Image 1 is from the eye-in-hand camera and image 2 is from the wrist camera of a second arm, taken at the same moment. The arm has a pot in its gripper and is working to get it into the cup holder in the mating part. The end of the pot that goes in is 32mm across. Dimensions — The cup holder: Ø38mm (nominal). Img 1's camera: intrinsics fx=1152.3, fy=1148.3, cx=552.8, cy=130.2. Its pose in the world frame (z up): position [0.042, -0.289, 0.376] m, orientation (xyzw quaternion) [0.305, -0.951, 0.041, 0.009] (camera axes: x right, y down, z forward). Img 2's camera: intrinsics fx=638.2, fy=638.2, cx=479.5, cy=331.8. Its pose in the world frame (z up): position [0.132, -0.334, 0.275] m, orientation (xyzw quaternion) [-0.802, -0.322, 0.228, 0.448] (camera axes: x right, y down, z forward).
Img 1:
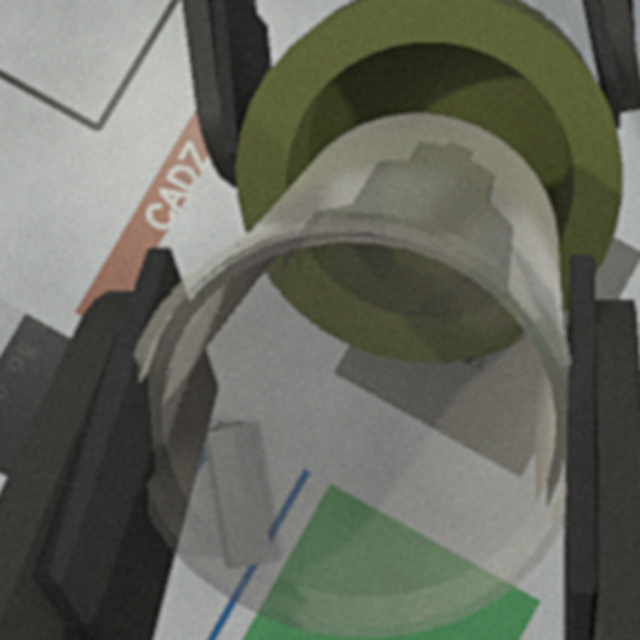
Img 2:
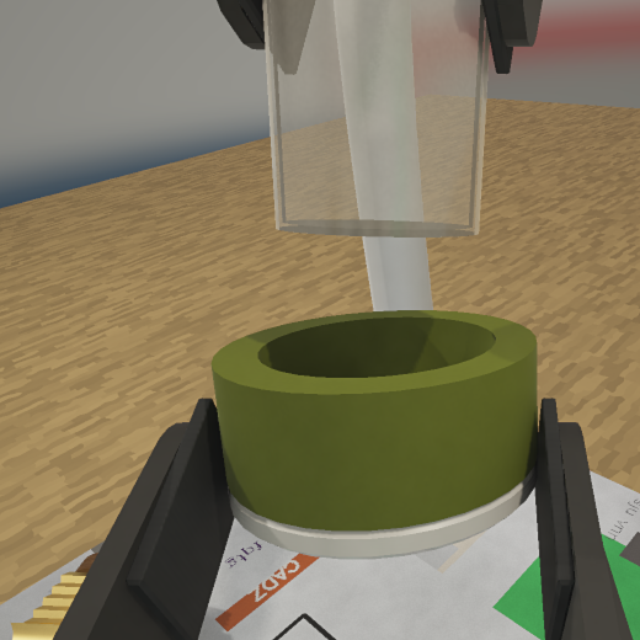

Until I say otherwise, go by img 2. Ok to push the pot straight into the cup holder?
Not yet. Tilt the pot's rear end 4° to the left, pivoting on its leading end. Move the pot 2.7 mm toward the viewer. Then push it straight in.
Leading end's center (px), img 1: [421, 245]
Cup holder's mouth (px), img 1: [431, 183]
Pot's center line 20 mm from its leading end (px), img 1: [398, 313]
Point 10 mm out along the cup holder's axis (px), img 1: [427, 203]
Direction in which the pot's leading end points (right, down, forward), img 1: [0.01, -0.25, 0.97]
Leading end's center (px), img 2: [379, 230]
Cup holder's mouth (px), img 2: [379, 342]
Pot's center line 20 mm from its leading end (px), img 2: [379, 99]
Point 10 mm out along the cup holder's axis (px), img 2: [375, 281]
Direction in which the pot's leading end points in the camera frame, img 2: [-0.03, 0.98, 0.21]
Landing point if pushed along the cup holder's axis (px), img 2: [386, 337]
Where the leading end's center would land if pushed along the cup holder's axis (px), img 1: [430, 204]

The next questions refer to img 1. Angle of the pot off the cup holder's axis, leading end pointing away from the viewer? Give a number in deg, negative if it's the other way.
-3

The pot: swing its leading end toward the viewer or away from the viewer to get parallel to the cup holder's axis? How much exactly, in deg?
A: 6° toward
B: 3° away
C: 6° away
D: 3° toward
B

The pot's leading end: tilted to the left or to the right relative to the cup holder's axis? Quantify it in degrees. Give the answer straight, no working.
Right, 3°
